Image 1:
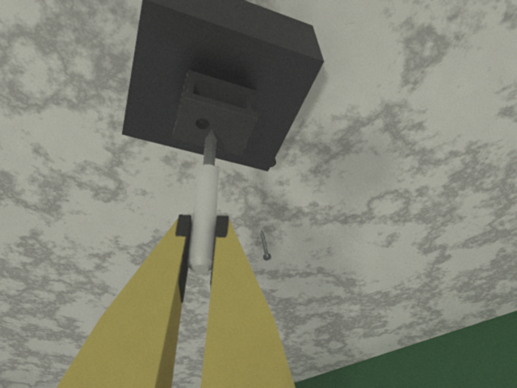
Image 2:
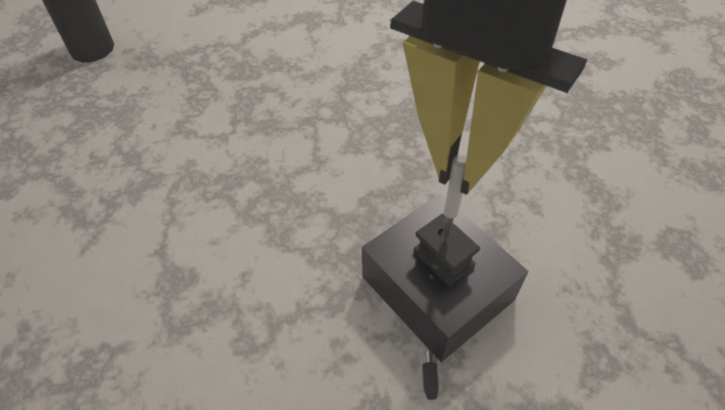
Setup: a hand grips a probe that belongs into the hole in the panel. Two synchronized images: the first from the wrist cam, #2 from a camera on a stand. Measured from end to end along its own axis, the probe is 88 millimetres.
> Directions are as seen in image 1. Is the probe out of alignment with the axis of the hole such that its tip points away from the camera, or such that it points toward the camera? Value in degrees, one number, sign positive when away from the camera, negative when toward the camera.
0
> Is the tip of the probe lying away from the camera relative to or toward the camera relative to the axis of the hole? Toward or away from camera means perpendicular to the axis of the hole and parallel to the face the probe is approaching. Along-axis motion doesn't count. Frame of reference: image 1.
away
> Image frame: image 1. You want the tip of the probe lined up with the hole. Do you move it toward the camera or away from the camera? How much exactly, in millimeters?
3.3 mm toward
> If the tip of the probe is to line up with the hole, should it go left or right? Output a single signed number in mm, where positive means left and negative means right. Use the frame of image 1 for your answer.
5.1
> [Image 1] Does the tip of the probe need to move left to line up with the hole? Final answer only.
yes
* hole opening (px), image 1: (202, 123)
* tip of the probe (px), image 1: (211, 130)
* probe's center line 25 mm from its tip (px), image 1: (209, 160)
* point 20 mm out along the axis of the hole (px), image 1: (199, 147)
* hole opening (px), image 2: (442, 232)
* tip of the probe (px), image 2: (445, 239)
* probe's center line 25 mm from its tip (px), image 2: (449, 219)
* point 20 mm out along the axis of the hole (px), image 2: (445, 216)
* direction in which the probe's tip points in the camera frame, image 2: [0.00, 0.59, 0.80]
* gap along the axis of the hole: 0.1 mm
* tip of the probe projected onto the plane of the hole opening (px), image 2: (445, 239)
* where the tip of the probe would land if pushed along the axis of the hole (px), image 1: (211, 130)
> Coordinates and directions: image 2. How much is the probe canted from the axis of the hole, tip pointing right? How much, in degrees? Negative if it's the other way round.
0
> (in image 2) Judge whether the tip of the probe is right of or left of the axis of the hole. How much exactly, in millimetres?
3.1 mm right
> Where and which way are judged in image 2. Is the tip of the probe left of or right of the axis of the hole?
right
